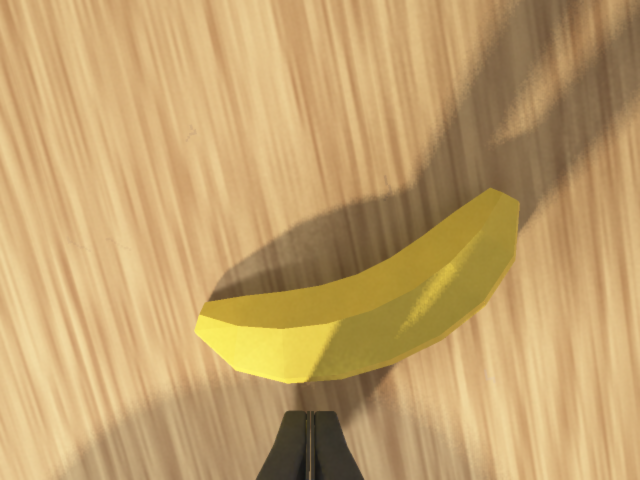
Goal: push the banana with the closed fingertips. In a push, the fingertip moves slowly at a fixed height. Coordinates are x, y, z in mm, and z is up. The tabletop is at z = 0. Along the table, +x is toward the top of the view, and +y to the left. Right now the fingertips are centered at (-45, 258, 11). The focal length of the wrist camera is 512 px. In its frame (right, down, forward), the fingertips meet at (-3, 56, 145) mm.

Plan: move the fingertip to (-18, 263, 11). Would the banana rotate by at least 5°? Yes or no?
Yes
